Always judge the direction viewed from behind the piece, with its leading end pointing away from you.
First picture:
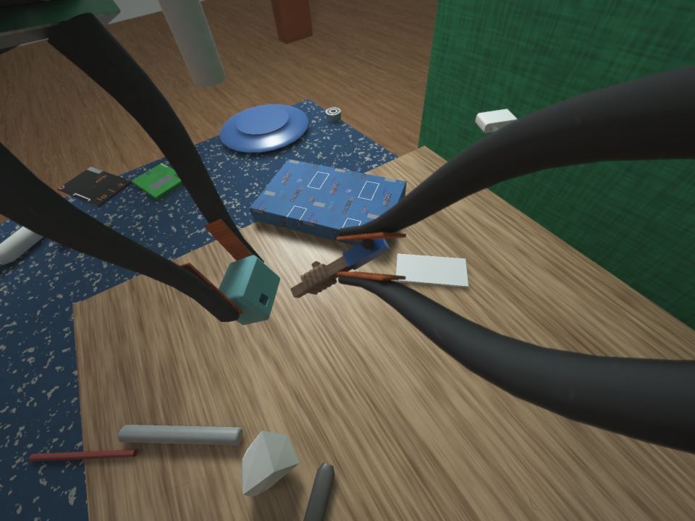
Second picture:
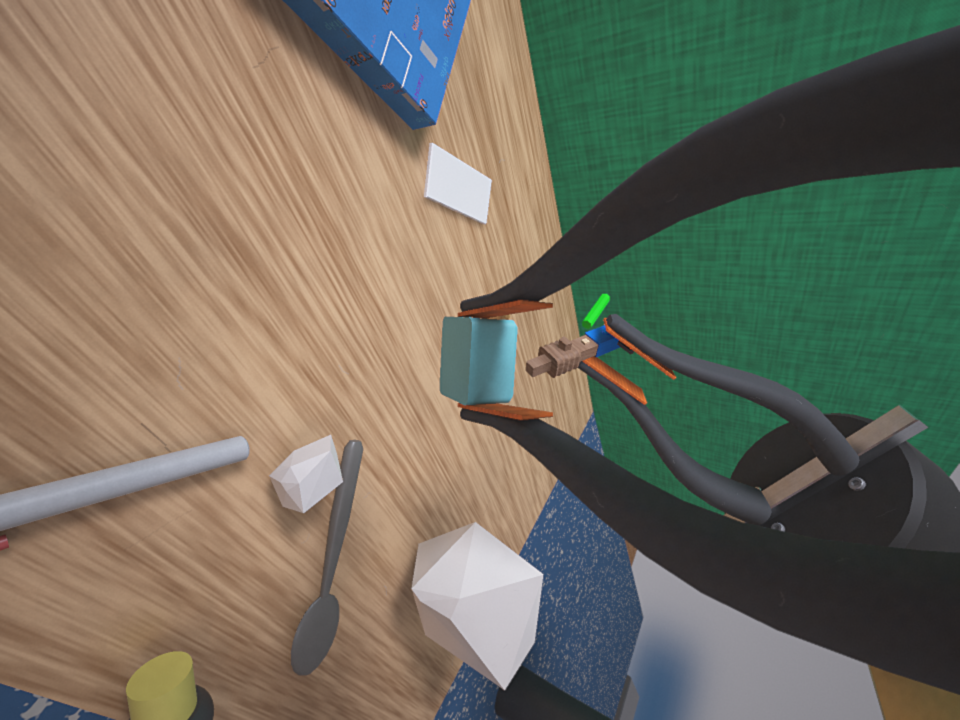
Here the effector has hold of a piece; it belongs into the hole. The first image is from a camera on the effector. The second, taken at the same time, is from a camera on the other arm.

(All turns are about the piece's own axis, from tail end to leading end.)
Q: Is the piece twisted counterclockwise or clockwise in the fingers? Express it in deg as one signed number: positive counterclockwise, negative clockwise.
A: -13

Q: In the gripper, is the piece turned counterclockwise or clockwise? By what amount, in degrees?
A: 13° clockwise

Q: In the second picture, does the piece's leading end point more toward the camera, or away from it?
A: toward
